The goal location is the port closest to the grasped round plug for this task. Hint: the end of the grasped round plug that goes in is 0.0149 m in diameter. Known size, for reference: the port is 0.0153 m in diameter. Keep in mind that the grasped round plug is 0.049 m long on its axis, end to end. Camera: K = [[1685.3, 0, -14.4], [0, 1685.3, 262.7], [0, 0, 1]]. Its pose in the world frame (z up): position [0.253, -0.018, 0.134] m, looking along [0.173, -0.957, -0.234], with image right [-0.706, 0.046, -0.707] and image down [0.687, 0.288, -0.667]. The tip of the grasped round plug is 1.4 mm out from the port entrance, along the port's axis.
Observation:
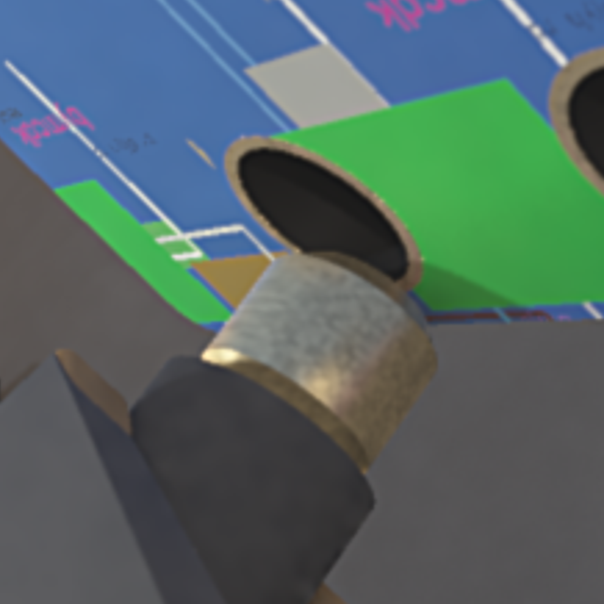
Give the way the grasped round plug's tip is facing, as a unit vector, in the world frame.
[-0.89, -0.46, 0.00]

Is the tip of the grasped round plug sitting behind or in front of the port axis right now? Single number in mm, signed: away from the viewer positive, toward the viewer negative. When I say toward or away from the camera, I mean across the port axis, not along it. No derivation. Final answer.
4

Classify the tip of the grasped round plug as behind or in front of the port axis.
behind

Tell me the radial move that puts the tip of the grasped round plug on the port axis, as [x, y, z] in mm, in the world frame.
[-0.5, 1.1, 7.6]

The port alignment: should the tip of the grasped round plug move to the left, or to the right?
left

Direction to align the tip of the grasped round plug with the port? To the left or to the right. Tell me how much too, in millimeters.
left, 6 mm

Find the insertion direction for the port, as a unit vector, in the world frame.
[-0.89, -0.46, 0.00]

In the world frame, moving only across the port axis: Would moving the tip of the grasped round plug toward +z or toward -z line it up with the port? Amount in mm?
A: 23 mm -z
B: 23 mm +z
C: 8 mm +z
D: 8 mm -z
C

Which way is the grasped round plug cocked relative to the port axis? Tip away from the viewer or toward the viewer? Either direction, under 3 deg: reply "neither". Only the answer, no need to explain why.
neither
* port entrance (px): [321, 216]
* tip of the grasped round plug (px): [367, 297]
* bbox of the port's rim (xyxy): [236, 146, 409, 283]
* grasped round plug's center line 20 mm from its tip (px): [221, 499]
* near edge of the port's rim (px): [345, 179]
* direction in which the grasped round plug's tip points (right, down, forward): [0.61, -0.74, 0.28]
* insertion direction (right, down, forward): [0.61, -0.74, 0.28]
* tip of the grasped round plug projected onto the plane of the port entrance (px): [377, 283]
